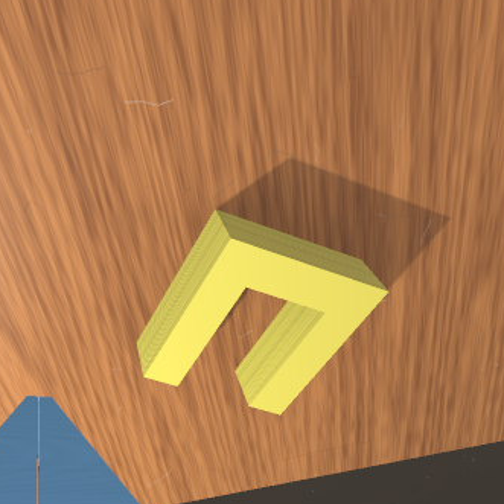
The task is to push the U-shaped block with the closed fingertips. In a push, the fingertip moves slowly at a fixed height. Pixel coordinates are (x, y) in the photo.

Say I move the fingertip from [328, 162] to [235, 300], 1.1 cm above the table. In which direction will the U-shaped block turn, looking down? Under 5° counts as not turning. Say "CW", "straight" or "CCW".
CCW
